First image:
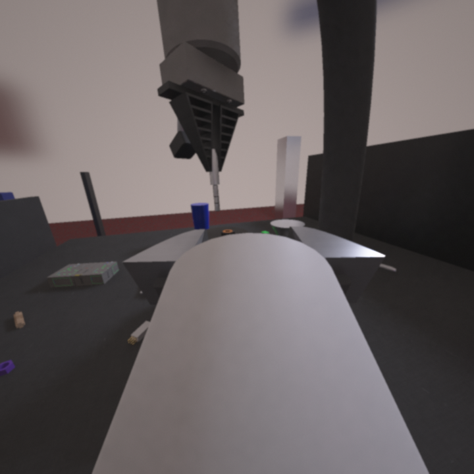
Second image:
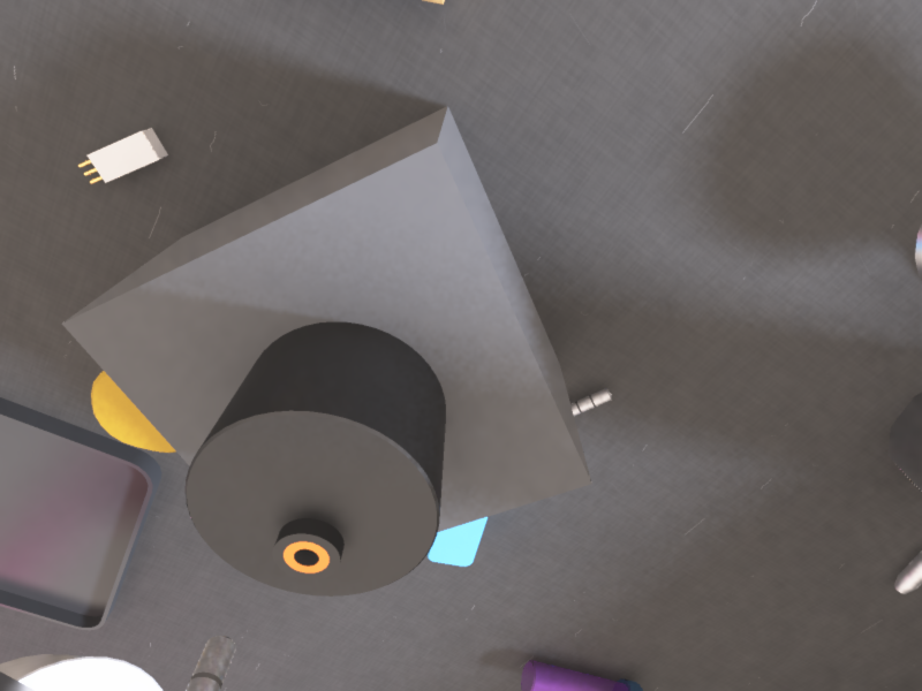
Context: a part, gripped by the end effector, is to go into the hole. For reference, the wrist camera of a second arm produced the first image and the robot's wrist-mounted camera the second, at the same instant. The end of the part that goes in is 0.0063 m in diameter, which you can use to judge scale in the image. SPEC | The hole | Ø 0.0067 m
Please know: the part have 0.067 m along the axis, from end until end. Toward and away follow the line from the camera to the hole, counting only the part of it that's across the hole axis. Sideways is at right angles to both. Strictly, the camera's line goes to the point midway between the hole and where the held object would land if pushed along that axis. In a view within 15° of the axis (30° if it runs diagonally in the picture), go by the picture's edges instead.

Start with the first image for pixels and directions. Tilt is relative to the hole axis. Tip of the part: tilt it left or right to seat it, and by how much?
Left by 2°
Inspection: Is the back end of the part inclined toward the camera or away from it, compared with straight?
The back end is inclined 3° away from the camera.
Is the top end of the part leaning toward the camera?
No
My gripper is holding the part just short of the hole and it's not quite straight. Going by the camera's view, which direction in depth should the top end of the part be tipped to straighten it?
Toward the camera
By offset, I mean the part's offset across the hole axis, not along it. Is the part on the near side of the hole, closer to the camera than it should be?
Yes
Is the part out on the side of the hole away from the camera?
No
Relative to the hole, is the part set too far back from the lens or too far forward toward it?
Too far forward toward the lens, 4.6 mm.
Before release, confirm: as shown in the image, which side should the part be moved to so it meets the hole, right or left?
Right
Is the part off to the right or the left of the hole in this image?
The left
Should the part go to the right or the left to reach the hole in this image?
The right
